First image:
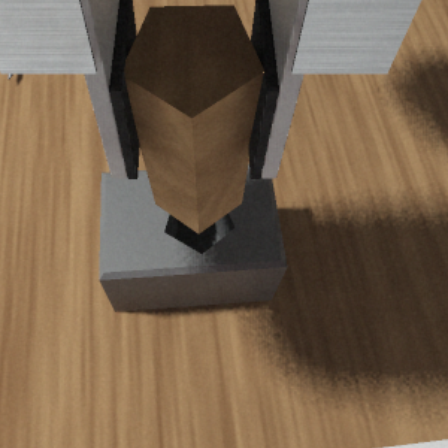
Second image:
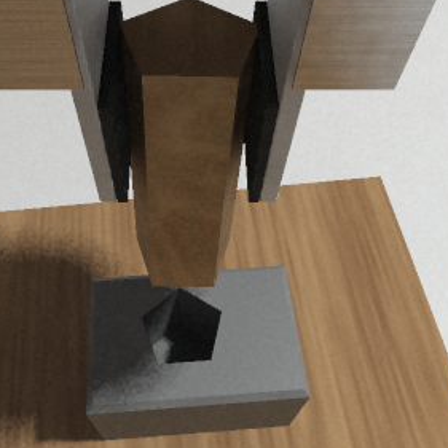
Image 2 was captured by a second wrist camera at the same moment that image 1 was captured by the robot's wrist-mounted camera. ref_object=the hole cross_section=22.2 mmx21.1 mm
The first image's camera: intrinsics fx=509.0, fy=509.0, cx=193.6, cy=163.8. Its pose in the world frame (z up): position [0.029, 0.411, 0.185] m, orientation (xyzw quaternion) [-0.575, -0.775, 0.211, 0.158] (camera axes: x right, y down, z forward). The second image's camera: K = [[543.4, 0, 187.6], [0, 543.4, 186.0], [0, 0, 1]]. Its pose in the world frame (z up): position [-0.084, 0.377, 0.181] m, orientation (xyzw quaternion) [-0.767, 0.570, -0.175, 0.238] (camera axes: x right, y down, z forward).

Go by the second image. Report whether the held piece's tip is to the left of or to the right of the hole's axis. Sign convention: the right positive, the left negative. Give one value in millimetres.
1

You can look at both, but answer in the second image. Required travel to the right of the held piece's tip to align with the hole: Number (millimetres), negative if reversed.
-1

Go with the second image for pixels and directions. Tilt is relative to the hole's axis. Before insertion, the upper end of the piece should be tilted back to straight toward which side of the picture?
Left

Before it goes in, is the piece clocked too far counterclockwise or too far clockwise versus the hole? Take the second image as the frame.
clockwise

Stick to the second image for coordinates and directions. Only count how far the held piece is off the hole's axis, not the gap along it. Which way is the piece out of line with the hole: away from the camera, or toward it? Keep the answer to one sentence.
It is out of line away from the camera.

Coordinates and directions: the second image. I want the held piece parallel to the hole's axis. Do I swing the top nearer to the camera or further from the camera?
Nearer

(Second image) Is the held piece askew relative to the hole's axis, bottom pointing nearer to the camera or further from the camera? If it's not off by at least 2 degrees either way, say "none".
Nearer
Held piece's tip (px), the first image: (198, 190)
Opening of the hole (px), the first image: (199, 219)
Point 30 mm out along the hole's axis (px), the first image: (200, 172)
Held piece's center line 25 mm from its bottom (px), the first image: (196, 147)
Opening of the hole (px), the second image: (182, 327)
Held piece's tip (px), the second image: (183, 251)
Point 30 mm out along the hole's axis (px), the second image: (180, 280)
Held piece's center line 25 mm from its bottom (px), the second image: (185, 179)
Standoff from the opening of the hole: 32 mm
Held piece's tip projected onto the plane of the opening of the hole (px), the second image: (184, 304)
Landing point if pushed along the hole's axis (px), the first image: (197, 238)

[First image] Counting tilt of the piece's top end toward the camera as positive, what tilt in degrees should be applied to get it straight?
-6°
